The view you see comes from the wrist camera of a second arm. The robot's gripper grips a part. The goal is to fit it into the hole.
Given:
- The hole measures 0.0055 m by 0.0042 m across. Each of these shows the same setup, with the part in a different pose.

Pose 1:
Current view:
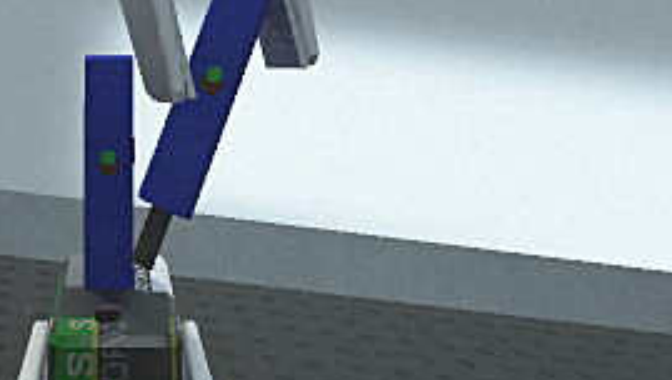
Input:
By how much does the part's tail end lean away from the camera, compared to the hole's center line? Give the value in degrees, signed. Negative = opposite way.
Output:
0

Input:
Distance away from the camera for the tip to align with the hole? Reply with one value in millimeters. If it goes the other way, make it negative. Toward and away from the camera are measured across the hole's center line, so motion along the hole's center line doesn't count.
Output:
-1.1
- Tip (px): [142, 262]
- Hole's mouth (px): [107, 316]
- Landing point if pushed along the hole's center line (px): [142, 313]
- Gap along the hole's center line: 7.8 mm

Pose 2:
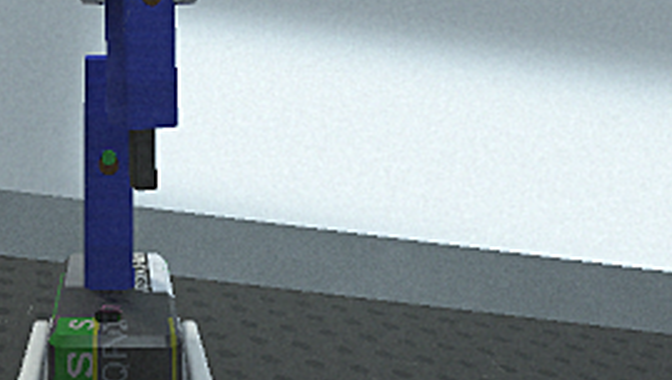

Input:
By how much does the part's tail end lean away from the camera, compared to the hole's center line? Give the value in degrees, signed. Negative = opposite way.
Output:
0

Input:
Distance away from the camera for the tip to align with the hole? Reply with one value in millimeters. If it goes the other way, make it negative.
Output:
+0.3
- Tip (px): [143, 187]
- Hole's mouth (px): [107, 316]
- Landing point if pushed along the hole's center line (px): [143, 317]
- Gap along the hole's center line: 19.7 mm

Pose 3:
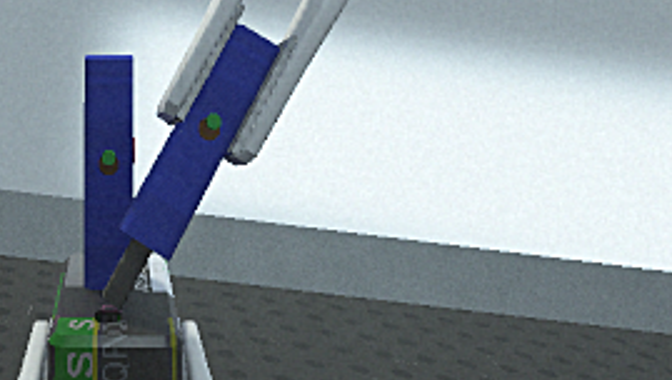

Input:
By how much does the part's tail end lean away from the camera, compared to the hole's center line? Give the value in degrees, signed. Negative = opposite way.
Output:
+14

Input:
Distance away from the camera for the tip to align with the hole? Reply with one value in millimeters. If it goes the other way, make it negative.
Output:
-2.0
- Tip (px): [111, 302]
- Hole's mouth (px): [107, 316]
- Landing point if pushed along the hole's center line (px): [111, 311]
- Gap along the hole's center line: 1.4 mm

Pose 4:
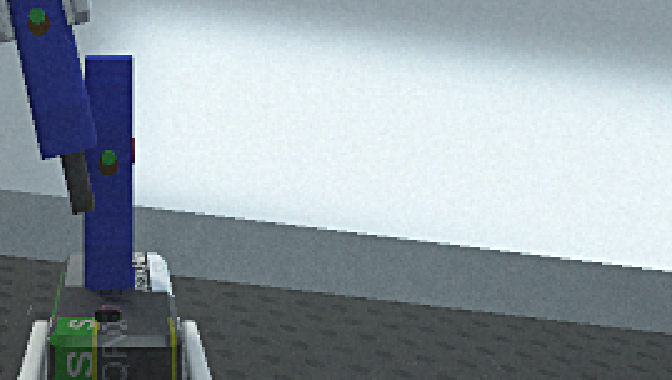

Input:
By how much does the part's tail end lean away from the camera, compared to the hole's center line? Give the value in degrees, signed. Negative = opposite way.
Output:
+1

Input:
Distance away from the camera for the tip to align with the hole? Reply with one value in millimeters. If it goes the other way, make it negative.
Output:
-2.2
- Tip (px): [84, 209]
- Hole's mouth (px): [107, 316]
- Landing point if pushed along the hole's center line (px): [83, 311]
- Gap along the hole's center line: 15.7 mm

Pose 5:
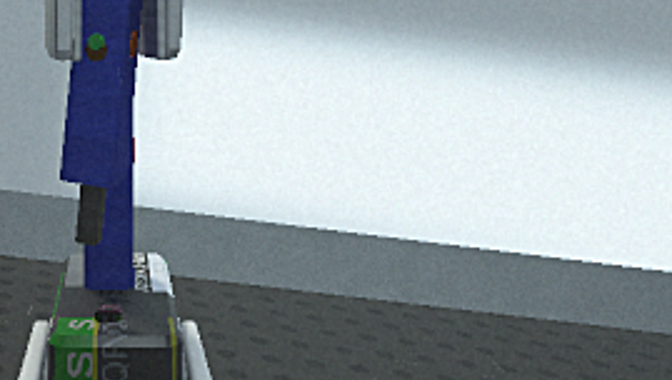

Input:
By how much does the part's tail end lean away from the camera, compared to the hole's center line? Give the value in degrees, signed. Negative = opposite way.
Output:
0

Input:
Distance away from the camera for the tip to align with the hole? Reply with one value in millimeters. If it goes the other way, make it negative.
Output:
-2.2
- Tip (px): [88, 241]
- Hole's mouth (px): [107, 316]
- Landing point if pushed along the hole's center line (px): [88, 311]
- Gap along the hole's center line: 10.8 mm
